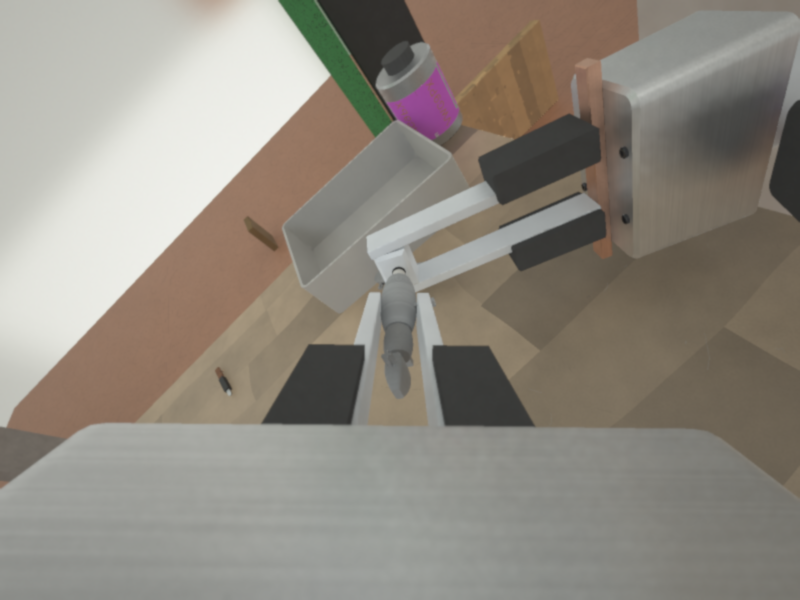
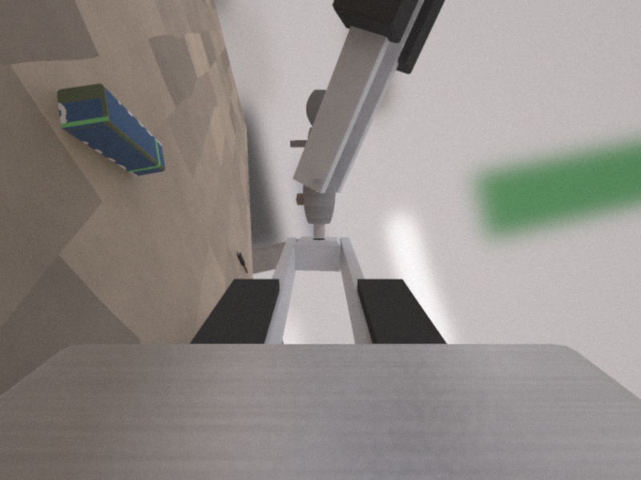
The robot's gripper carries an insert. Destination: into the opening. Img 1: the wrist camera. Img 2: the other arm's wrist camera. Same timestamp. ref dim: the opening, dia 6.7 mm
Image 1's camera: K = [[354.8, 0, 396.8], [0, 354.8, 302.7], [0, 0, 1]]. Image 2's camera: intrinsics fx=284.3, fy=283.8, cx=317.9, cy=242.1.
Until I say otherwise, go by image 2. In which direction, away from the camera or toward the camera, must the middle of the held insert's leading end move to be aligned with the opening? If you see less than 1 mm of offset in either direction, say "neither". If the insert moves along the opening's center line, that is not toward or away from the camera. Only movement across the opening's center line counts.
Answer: neither
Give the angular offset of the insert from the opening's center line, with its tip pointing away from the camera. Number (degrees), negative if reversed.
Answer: 0
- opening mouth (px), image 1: [398, 272]
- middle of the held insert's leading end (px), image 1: [398, 273]
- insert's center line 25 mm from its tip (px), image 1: [398, 306]
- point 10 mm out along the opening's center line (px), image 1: [398, 284]
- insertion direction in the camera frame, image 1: [0.01, -0.67, 0.74]
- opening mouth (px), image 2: [318, 239]
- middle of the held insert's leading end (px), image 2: [318, 236]
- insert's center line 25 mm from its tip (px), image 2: [319, 189]
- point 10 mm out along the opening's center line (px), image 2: [319, 220]
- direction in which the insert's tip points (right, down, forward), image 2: [-0.01, 0.98, 0.18]
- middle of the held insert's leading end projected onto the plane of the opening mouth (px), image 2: [318, 239]
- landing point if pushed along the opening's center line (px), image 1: [398, 272]
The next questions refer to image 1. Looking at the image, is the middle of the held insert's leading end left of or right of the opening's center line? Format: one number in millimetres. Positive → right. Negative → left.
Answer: 0.0
